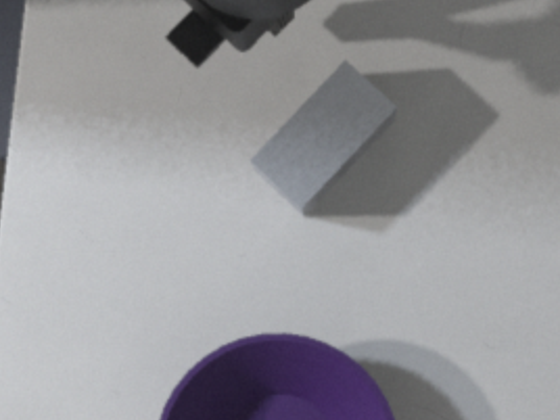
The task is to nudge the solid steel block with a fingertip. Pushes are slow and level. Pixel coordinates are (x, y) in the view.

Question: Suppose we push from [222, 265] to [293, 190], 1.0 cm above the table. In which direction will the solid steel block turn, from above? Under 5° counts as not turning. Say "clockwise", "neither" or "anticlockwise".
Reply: neither
